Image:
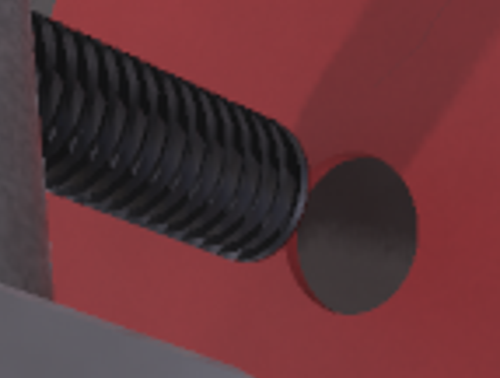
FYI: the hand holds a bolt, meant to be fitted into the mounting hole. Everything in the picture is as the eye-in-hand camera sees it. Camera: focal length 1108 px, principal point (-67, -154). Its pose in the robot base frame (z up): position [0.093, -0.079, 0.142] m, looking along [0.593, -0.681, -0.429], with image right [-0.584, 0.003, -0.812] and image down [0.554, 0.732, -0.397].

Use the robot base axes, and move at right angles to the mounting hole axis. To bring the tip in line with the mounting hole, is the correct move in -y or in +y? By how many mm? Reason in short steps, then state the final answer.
Move down in the image ≈ 0.5 mm, along [0.60, 0.80, 0.00]
Move away from the camera ≈ -6.6 mm, along [0.80, -0.60, 0.00]
y: 0.5 × 0.8 + -6.6 × -0.6 = 4.4 mm
Answer: +y, 4.4 mm
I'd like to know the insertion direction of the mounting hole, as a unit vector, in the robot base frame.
[0.00, 0.00, -1.00]
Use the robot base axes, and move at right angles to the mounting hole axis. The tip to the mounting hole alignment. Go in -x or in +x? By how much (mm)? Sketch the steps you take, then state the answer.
Move down in the image ≈ 0.5 mm, along [0.60, 0.80, 0.00]
Move away from the camera ≈ -6.6 mm, along [0.80, -0.60, 0.00]
x: 0.5 × 0.6 + -6.6 × 0.8 = -5.0 mm
Answer: -x, 5.0 mm
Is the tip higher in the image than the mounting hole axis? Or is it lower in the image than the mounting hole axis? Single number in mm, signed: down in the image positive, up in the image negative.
-0.5
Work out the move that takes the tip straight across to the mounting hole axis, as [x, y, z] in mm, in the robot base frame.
[-4.9, 4.3, 0.0]
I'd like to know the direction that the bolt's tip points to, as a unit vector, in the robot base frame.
[0.00, 0.03, -1.00]
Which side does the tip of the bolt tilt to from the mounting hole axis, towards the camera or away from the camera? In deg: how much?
towards, 1°
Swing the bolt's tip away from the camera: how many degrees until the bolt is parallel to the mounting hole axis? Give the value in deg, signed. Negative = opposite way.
+1
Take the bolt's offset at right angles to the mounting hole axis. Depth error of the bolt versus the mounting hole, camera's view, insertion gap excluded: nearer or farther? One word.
farther
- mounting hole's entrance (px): (347, 230)
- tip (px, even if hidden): (255, 190)
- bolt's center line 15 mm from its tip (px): (153, 148)
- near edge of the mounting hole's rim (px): (414, 256)
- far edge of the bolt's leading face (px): (210, 173)
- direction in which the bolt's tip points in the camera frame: [0.81, 0.41, 0.41]
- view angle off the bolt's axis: 45°
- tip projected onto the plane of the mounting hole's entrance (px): (301, 208)
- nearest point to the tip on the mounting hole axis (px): (300, 212)
